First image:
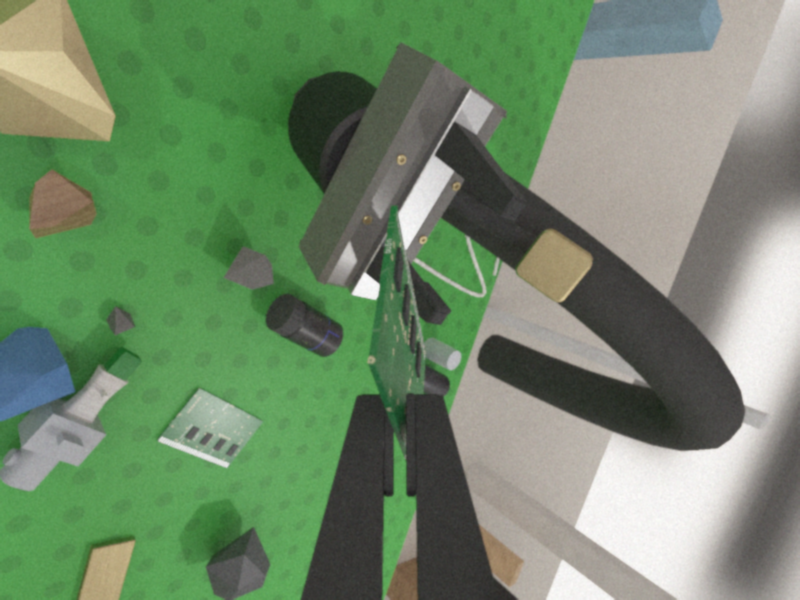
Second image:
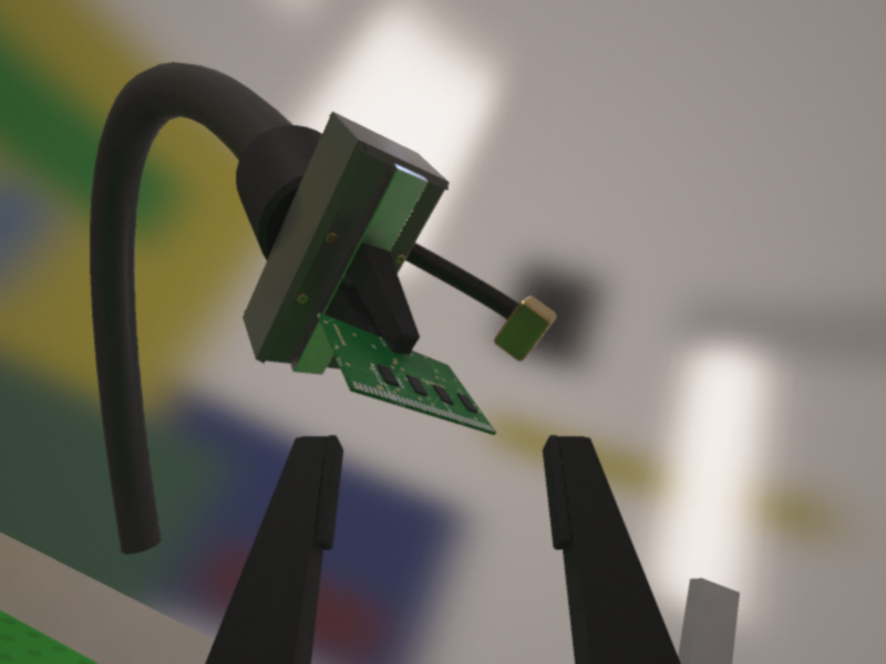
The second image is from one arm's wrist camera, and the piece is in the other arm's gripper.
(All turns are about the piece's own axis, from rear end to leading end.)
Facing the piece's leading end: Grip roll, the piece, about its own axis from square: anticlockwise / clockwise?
Clockwise
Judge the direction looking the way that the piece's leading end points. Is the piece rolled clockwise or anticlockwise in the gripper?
Anticlockwise
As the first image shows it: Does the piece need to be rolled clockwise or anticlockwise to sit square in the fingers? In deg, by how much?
Clockwise, 8°
